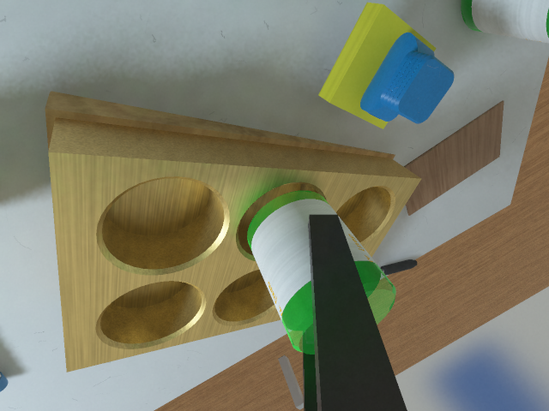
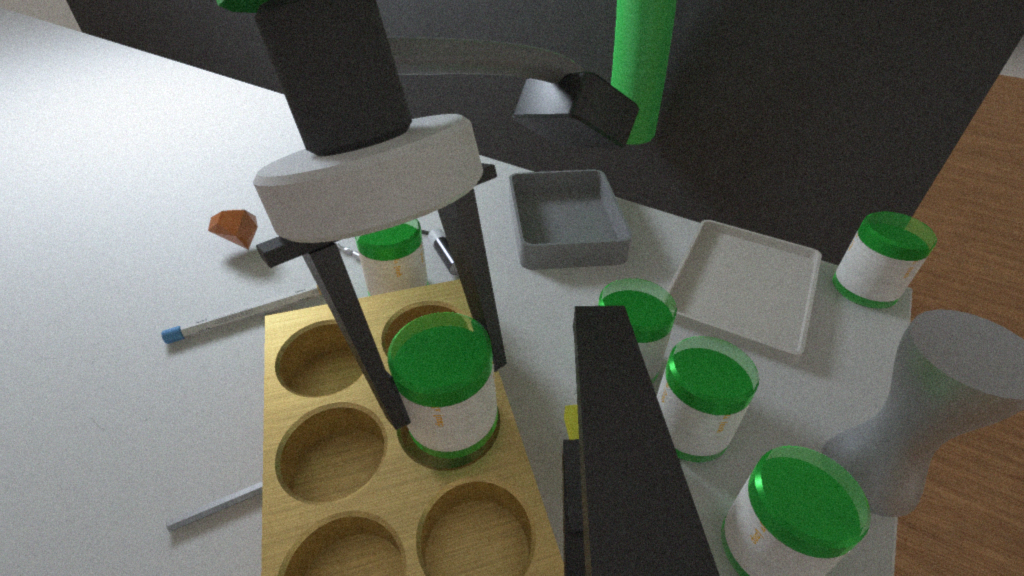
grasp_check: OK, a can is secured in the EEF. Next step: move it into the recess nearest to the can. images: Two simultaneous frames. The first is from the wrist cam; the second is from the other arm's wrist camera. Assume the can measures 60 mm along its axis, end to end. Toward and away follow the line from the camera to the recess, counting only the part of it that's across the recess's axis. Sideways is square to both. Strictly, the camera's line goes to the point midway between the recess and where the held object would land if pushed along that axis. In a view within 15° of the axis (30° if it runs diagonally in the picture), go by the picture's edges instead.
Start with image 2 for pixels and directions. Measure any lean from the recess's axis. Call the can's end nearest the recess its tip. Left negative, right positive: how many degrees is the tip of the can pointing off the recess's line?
3°

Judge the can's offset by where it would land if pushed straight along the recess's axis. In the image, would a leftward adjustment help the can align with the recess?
Yes

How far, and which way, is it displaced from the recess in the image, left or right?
2.6 mm right

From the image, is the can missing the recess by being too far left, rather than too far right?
No

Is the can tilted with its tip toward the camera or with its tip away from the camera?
It's tilted 3° with its tip toward the camera.

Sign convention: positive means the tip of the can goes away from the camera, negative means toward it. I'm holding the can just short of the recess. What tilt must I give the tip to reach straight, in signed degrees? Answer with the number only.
3
